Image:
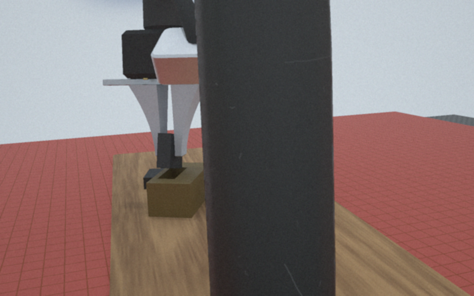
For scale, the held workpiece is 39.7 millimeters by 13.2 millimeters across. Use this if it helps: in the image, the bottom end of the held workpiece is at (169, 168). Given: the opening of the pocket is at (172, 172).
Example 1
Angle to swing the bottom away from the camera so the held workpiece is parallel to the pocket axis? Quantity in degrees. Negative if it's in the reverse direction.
13
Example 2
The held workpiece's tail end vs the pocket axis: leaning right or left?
right
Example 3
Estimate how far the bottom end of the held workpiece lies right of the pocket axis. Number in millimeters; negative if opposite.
-2.7
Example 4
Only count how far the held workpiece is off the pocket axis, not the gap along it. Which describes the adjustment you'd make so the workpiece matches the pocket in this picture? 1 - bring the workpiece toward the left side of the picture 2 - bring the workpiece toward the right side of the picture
2
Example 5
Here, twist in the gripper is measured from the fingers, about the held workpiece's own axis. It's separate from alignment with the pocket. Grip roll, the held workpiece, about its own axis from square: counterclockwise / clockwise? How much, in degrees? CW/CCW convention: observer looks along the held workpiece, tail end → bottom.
0°
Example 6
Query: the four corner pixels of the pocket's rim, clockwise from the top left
(157, 178), (171, 167), (187, 167), (174, 179)
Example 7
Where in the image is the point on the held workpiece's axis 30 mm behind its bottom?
(170, 137)
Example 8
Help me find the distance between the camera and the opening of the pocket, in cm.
48.0 cm
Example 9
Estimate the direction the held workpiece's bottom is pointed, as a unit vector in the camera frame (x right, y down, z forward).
[-0.04, 1.00, -0.02]
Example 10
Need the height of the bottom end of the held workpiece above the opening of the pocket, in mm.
5.0 mm
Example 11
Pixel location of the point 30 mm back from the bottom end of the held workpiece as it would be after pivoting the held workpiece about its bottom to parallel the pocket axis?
(167, 137)
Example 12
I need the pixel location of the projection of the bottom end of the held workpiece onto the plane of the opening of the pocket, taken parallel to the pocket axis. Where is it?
(170, 173)
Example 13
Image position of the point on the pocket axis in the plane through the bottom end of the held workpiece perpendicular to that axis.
(172, 167)
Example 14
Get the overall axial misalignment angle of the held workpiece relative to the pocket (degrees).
14°
